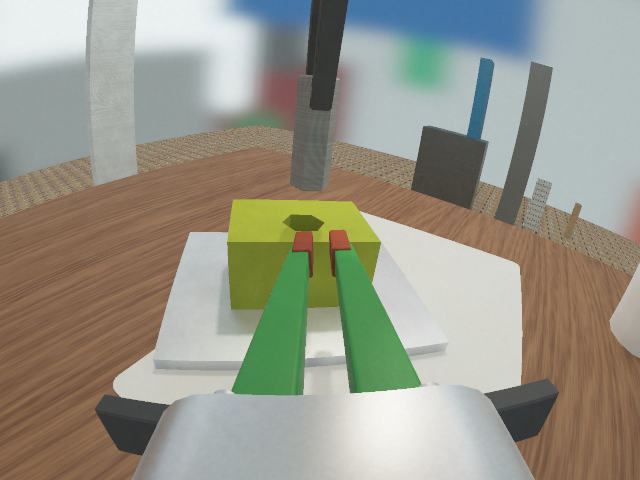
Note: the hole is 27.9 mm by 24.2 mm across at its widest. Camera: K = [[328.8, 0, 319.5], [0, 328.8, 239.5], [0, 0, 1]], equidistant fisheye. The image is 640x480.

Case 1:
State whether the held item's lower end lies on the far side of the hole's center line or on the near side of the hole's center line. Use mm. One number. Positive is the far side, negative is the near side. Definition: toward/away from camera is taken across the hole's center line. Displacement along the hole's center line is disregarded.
0.4
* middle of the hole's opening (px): [303, 222]
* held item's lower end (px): [309, 186]
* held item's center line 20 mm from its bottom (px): [312, 154]
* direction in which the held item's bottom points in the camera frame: [-0.10, 0.88, 0.47]
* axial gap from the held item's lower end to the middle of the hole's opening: 24.7 mm
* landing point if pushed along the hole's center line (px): [305, 222]
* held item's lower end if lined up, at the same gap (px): [306, 186]
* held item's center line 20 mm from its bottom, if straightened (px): [312, 154]
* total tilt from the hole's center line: 0.1°
